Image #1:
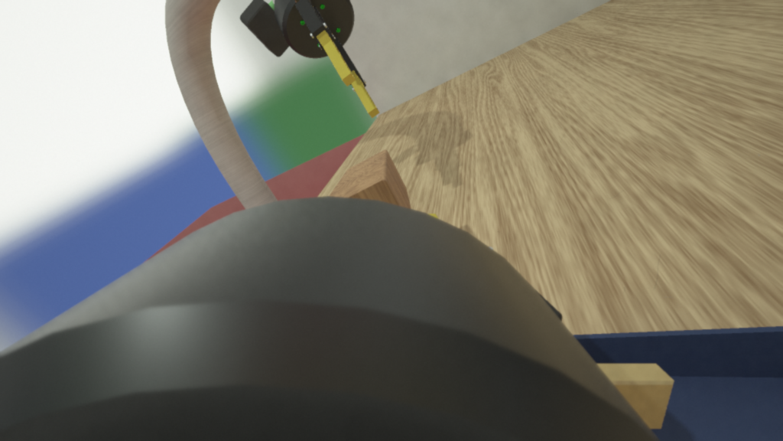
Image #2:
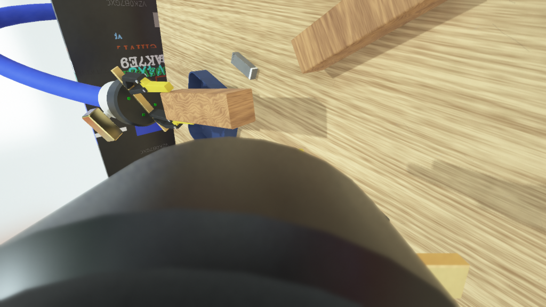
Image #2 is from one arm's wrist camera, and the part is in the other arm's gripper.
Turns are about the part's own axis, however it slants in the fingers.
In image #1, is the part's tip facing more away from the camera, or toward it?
Away
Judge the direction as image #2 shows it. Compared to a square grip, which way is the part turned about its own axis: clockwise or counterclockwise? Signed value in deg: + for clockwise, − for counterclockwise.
27
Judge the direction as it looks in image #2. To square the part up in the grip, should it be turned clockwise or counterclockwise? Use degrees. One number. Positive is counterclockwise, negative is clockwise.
27
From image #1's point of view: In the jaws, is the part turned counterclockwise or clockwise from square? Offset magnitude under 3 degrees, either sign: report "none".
Counterclockwise
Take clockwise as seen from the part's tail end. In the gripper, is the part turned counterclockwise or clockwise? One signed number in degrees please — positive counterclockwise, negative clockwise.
27
